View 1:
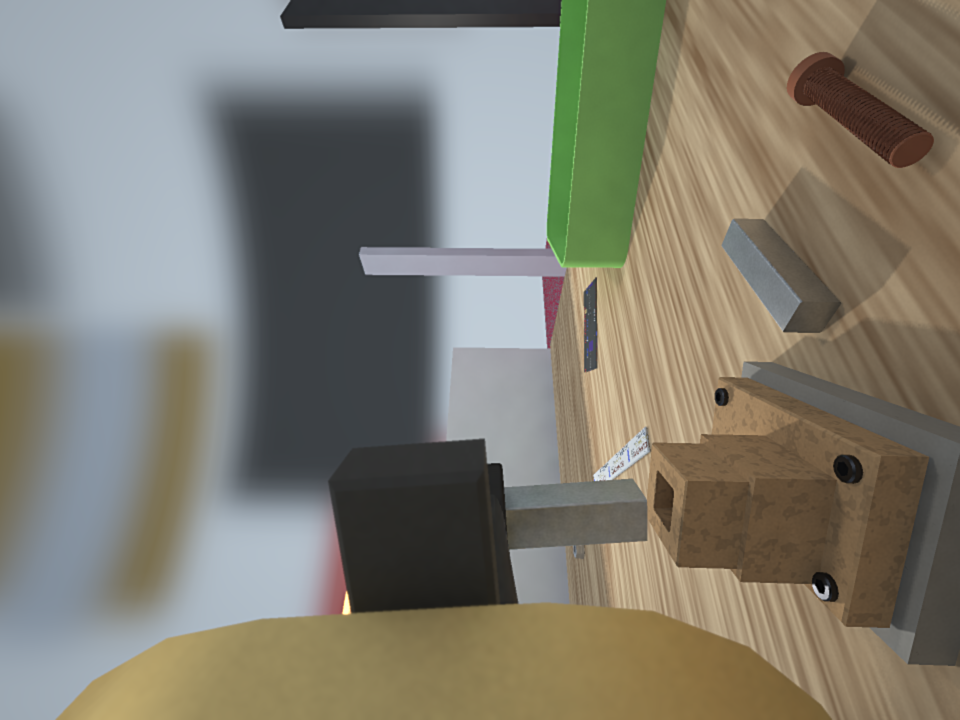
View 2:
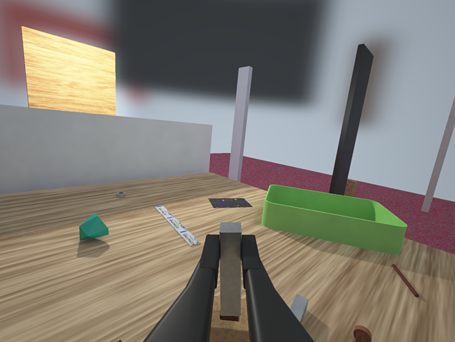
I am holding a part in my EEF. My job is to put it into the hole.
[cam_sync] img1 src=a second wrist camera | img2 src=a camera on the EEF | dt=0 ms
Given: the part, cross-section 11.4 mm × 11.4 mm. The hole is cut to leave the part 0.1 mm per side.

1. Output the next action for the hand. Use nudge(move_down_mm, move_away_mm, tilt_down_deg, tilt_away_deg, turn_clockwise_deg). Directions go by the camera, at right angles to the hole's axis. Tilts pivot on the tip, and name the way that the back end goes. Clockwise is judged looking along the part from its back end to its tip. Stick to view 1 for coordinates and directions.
nudge(-2.2, 3.5, -5, -3, 0)
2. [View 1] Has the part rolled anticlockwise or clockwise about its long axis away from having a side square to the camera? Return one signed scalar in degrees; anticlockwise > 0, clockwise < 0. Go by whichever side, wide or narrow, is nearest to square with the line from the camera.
-32
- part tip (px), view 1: (639, 508)
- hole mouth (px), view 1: (663, 500)
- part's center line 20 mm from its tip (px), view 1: (560, 513)
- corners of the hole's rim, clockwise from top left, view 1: (656, 469), (674, 490), (669, 533), (653, 508)
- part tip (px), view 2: (230, 307)
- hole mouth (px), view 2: (229, 311)
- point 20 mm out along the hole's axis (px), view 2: (233, 283)
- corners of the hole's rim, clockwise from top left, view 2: (220, 302), (239, 304), (239, 321), (219, 319)
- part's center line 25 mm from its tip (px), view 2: (230, 269)
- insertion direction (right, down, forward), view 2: [-0.09, 0.98, 0.20]
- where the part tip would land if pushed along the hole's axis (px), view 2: (229, 317)
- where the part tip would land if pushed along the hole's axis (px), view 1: (669, 509)
